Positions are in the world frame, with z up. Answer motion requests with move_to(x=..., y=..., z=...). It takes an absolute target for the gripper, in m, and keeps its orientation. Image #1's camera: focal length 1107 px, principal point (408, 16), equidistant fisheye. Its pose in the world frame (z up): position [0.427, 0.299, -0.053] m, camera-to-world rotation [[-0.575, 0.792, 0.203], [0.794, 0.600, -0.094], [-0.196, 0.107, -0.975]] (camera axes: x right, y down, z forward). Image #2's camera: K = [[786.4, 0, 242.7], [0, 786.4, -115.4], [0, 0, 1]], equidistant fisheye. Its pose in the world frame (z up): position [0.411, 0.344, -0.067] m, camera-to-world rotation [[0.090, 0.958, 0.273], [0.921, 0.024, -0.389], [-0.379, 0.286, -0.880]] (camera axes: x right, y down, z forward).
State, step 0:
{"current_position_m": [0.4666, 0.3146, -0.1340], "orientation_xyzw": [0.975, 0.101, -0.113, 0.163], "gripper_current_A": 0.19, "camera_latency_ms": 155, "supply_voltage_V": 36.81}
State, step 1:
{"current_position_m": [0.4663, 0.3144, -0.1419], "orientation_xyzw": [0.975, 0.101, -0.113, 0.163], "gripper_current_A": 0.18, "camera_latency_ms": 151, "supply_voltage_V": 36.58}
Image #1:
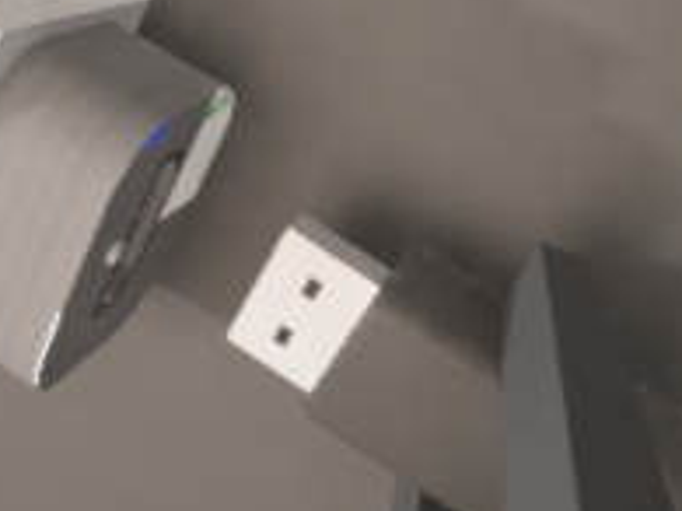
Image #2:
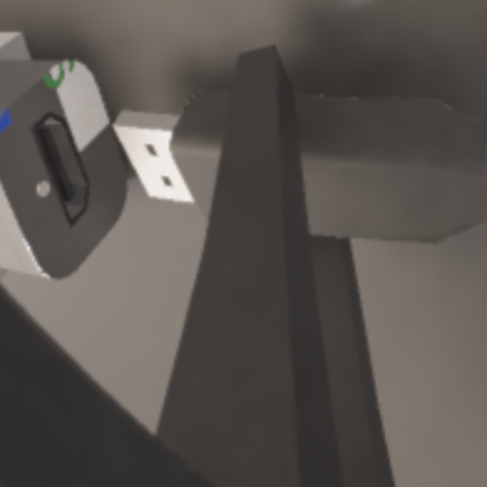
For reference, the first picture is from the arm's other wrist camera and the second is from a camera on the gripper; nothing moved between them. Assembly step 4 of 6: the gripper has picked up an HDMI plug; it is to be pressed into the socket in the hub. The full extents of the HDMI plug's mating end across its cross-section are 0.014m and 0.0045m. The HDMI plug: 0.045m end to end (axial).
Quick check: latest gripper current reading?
0.18 A
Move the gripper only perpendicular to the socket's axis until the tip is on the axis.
move_to(x=0.4675, y=0.3146, z=-0.1384)
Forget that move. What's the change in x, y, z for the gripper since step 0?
[-0.0003, -0.0002, -0.0079]
